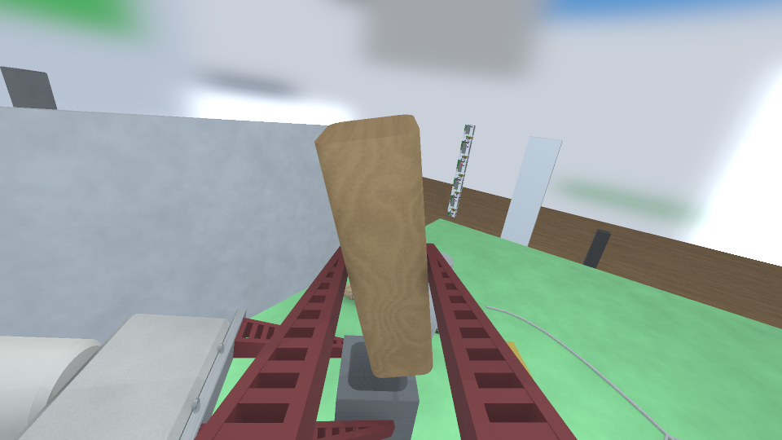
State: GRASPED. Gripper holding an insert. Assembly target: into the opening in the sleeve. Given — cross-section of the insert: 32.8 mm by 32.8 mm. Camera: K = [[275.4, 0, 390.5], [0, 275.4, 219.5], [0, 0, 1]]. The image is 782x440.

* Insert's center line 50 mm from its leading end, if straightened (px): (414, 271)
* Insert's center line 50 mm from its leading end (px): (391, 281)
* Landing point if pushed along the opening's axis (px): (395, 378)
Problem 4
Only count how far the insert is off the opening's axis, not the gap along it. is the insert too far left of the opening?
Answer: no
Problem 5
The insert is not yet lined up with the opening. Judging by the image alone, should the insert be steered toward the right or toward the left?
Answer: Toward the left
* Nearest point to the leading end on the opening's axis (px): (382, 334)
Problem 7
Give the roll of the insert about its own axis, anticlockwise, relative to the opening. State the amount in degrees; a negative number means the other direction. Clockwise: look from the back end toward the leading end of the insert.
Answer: -3
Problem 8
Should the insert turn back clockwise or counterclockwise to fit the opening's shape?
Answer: counterclockwise
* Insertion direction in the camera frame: [-0.12, 0.93, 0.35]
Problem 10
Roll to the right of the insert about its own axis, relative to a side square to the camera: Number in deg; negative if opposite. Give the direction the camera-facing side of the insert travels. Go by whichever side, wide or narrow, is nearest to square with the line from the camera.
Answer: -5
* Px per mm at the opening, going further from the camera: 1.4
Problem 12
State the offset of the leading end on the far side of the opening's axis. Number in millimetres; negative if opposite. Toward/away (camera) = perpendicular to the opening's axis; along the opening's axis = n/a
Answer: -7.4
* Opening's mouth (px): (377, 364)
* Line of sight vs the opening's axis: 42°
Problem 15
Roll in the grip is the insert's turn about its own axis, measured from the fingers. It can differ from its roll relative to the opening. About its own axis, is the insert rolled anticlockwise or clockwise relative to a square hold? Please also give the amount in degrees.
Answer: Anticlockwise, 1°
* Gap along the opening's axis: 24.3 mm
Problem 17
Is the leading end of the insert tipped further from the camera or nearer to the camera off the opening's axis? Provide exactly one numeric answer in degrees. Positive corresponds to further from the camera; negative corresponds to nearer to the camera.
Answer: +11
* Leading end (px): (401, 347)
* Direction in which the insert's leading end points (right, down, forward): [0.11, 0.86, 0.50]
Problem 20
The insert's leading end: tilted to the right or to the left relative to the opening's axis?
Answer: Right
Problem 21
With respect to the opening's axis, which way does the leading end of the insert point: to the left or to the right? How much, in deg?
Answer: Right, 12°
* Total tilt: 16°
